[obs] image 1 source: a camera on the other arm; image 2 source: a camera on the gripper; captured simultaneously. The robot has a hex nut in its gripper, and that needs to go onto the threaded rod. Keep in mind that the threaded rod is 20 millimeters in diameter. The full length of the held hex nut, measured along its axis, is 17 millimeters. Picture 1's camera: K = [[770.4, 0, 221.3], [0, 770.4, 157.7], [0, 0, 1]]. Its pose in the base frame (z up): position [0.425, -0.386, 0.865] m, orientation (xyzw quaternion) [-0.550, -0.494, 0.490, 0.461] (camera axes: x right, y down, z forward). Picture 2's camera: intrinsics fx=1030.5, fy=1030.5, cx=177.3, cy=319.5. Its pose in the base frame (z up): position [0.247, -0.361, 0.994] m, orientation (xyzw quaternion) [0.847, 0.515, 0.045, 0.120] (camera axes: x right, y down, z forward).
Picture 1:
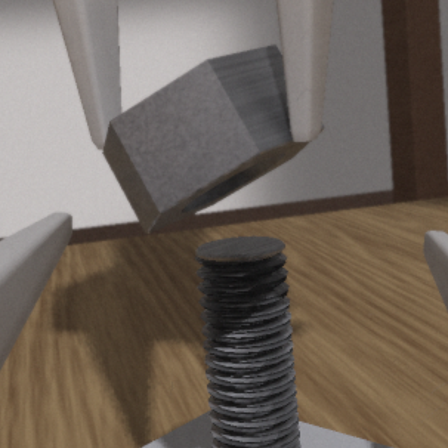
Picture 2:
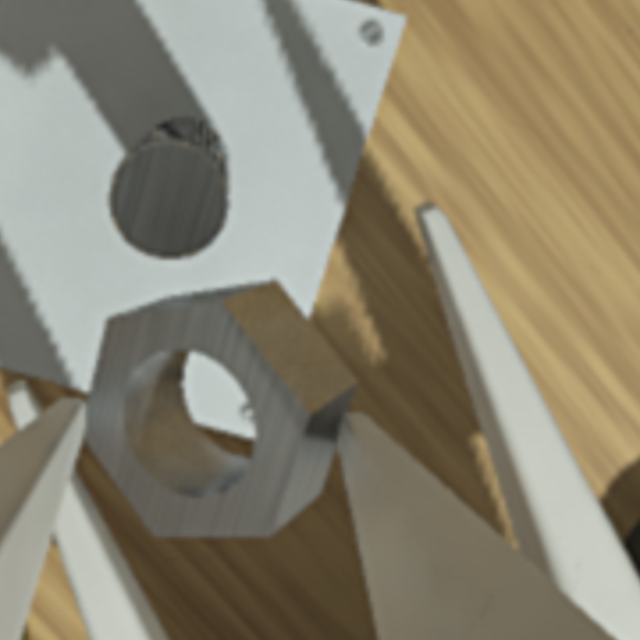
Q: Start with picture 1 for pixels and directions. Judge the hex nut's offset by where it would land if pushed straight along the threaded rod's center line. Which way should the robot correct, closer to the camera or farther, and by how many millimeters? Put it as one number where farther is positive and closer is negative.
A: +28.8 mm
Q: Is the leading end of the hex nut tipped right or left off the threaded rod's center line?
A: right
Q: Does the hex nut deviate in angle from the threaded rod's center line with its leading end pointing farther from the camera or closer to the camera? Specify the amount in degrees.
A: 13.9° closer
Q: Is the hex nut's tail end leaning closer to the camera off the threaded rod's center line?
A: no
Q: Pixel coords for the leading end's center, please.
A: (233, 183)
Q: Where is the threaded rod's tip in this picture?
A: (240, 245)
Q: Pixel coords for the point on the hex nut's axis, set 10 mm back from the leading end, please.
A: (205, 134)
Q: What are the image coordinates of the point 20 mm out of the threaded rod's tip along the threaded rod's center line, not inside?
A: (232, 152)
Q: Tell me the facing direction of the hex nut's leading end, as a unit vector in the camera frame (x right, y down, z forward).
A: [0.49, 0.86, -0.14]
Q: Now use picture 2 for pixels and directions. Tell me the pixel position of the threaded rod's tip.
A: (168, 201)
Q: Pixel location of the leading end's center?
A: (243, 392)
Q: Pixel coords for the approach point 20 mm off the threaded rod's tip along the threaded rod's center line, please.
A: (160, 221)
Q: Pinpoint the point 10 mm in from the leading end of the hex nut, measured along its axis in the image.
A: (211, 410)
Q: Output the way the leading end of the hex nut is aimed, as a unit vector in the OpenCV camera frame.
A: [0.51, -0.20, 0.84]
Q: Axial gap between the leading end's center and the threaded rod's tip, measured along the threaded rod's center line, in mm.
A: 17.1 mm
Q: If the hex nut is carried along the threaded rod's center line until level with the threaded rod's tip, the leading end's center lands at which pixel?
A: (242, 359)
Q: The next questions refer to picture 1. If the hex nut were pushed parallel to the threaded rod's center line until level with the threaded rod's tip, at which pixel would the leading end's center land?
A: (241, 279)
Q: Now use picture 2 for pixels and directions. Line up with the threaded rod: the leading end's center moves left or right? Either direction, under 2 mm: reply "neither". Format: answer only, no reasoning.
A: left
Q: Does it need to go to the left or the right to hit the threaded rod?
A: left
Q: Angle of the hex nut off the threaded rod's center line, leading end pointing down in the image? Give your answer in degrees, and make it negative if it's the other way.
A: 1.0
